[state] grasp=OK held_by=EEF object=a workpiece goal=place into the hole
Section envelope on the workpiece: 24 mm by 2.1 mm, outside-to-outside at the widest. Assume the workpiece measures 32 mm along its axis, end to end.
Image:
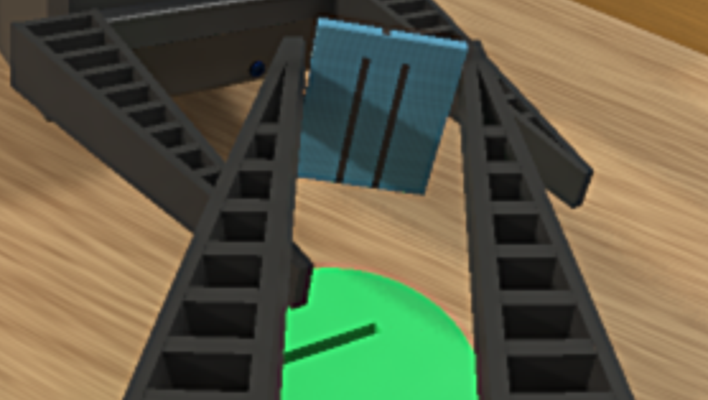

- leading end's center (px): (357, 183)
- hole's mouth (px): (327, 344)
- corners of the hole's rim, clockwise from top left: (271, 356), (375, 322), (382, 331), (277, 367)
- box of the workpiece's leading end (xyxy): [290, 169, 424, 196]
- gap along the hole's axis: 42.7 mm
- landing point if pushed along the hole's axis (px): (321, 336)
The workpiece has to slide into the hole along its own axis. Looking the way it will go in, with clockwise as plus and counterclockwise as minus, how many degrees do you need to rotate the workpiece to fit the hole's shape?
-31°
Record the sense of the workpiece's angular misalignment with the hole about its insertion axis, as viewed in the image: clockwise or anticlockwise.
clockwise
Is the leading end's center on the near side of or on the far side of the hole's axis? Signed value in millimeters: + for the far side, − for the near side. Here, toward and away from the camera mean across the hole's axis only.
1.6
